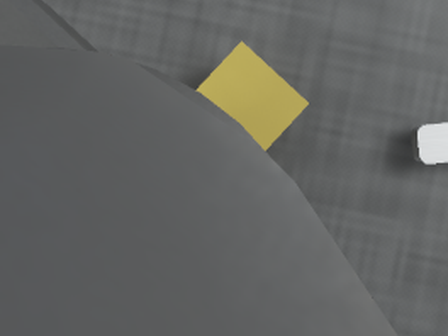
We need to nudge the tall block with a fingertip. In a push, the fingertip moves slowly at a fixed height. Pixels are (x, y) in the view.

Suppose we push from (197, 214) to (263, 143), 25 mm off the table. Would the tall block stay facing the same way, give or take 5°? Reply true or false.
false
